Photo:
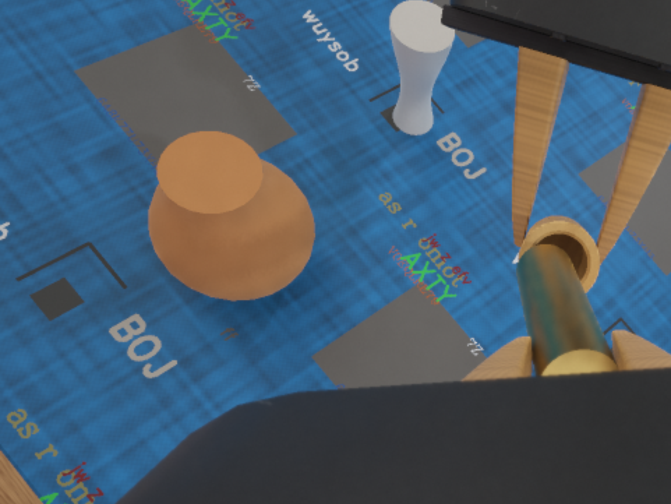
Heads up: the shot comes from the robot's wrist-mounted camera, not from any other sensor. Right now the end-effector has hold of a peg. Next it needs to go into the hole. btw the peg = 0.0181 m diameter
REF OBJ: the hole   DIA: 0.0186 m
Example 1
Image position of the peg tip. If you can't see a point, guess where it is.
[544, 271]
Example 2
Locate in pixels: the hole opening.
[558, 263]
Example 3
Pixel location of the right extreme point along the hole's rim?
[587, 262]
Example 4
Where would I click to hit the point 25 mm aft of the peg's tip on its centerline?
[554, 302]
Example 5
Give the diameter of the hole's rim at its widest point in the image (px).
58
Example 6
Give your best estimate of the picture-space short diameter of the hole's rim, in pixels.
57
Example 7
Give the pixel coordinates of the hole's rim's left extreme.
[530, 263]
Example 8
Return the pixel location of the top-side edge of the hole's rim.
[558, 233]
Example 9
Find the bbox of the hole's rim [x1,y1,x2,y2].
[530, 234, 587, 291]
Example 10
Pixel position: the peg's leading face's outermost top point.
[545, 244]
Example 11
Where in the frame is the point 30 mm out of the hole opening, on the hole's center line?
[561, 275]
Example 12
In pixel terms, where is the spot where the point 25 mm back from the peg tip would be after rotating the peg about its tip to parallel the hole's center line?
[544, 283]
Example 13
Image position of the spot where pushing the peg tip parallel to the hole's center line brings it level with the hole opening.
[544, 270]
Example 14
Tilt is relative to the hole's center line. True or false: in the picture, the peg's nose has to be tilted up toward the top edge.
False
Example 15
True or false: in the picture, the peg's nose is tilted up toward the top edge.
True
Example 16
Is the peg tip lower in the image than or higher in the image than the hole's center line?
lower
